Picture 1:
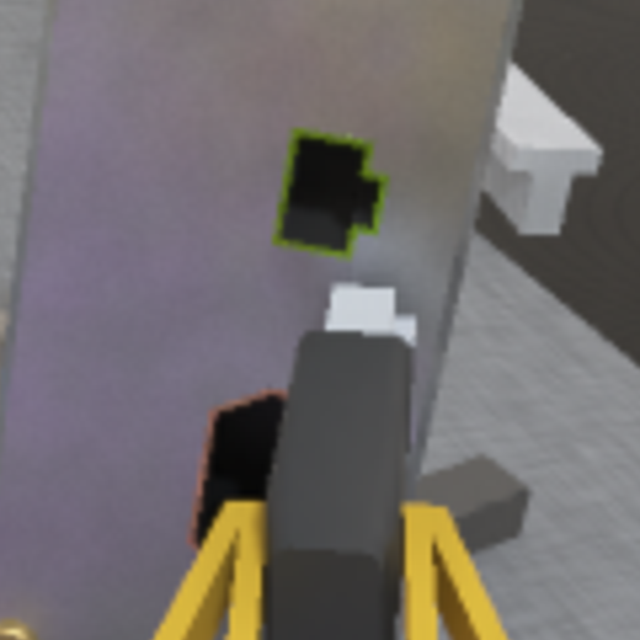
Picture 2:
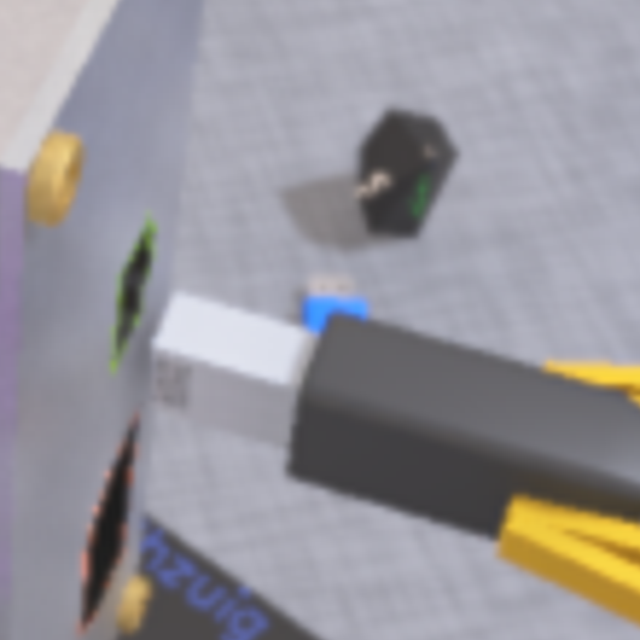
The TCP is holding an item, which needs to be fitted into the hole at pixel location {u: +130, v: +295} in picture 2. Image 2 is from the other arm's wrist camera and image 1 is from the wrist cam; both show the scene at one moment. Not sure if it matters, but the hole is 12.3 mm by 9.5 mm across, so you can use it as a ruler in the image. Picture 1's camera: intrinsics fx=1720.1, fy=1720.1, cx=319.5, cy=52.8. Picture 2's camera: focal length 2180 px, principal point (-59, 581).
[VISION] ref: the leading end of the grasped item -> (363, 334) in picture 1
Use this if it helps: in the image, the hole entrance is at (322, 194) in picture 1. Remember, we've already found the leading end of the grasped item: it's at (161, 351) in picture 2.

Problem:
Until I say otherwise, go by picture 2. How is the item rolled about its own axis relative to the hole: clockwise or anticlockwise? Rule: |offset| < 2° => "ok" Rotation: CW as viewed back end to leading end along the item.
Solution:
anticlockwise

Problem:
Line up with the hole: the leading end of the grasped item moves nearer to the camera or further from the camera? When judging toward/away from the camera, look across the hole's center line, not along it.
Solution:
nearer

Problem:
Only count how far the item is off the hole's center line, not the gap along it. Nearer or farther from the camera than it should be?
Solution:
farther

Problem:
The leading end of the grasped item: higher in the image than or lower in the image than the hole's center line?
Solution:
lower

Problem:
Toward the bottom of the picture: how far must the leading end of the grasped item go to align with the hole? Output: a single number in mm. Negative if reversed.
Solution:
-4
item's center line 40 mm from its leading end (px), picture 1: (333, 557)
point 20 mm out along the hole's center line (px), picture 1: (304, 278)
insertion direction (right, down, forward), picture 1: [0.09, -0.32, 0.94]
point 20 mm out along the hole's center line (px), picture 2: (340, 356)
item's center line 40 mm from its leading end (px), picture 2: (559, 468)
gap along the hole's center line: 2 mm
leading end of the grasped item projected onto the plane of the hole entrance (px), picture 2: (144, 346)
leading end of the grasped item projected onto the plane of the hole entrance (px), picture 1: (364, 327)
